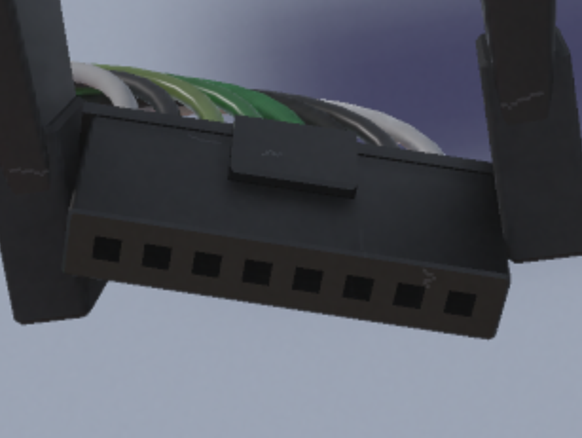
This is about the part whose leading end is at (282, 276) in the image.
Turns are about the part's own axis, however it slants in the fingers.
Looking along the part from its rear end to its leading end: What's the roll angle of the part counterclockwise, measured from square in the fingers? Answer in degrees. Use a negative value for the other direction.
19
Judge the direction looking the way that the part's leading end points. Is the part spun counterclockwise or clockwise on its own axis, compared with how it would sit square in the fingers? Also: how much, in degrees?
counterclockwise, 19°
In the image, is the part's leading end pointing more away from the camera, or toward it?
toward
